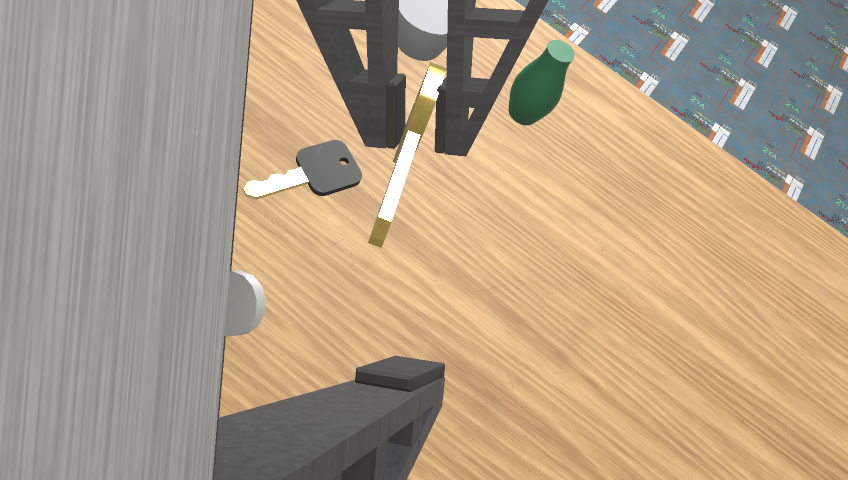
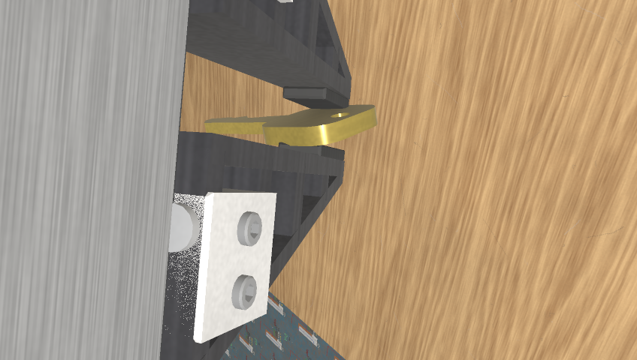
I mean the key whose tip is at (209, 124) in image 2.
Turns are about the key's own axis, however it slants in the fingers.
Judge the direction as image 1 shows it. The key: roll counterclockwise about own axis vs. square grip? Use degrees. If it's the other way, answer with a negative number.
-21
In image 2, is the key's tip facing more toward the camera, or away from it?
away
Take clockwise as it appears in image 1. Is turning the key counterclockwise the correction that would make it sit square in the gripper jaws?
yes
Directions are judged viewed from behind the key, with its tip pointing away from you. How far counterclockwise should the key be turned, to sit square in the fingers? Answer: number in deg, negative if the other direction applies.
-21
